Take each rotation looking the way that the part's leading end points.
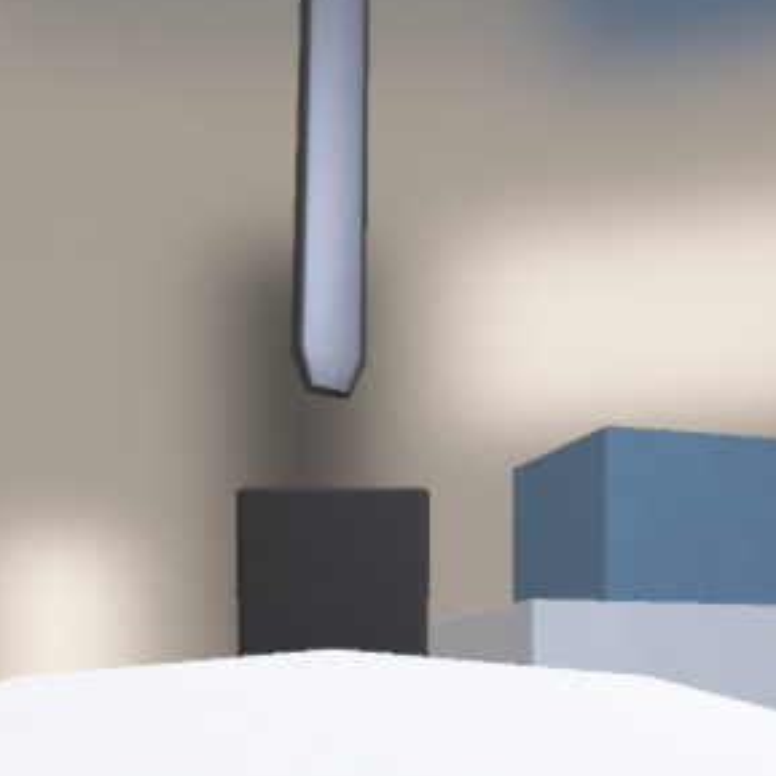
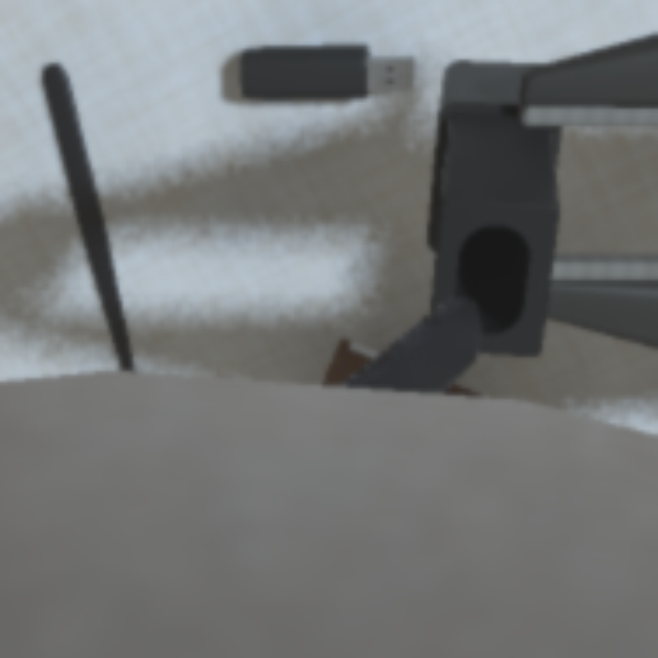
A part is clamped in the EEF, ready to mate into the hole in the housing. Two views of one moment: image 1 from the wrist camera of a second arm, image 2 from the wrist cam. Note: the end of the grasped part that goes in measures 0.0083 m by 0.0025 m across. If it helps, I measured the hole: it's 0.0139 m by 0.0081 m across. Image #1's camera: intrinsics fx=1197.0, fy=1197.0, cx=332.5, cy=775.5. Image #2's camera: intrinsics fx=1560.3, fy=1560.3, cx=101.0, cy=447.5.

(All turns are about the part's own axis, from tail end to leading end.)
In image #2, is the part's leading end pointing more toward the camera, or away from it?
away
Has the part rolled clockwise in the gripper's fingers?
no
